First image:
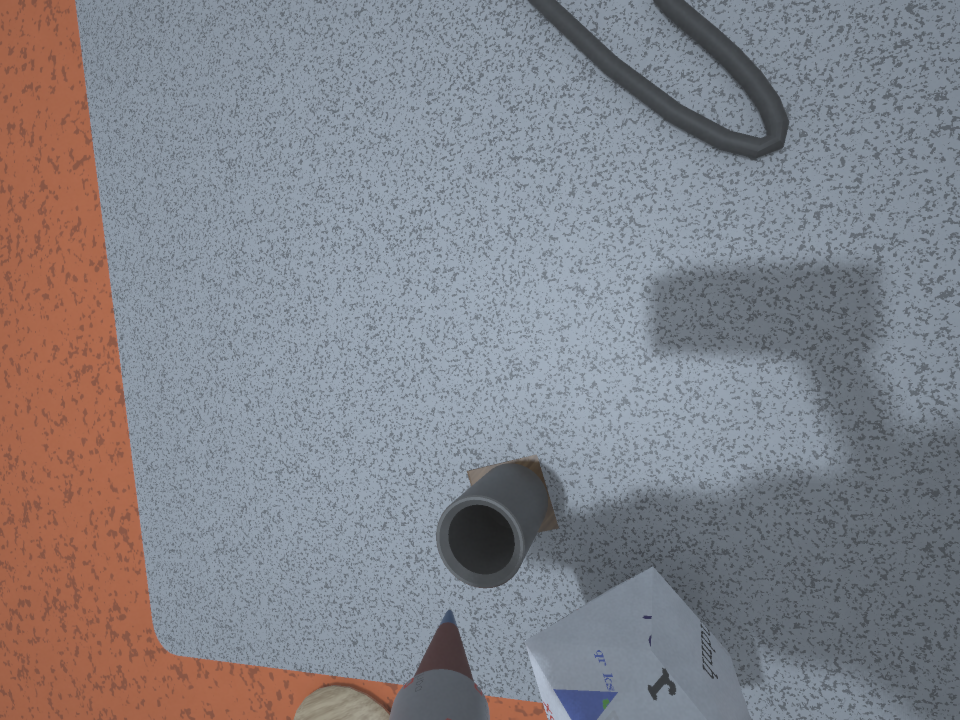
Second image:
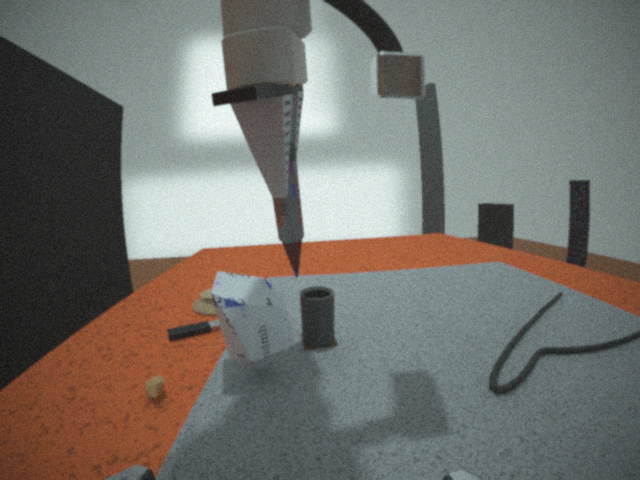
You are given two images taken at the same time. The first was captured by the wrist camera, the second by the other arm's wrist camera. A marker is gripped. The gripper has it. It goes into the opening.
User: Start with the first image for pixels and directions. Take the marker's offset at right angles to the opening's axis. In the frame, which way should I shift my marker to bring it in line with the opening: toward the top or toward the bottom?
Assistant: top

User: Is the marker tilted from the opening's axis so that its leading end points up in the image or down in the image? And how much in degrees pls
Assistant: 0°

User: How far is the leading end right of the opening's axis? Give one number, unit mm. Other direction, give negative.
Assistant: -5

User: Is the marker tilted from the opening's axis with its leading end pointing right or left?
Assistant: left

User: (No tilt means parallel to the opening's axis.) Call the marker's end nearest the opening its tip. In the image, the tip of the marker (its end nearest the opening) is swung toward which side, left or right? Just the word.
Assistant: left
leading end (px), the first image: (449, 613)
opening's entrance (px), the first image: (478, 542)
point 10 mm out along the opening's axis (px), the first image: (467, 556)
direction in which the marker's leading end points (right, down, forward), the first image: [-0.02, -0.01, 1.00]
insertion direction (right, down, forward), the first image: [0.29, -0.01, 0.96]
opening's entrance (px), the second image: (316, 292)
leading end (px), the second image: (297, 277)
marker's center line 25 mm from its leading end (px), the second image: (293, 249)
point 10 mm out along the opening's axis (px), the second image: (316, 280)
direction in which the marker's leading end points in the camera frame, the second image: [0.07, 0.86, 0.50]
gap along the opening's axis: 10 mm
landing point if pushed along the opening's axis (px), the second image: (297, 289)
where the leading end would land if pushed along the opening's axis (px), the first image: (462, 594)
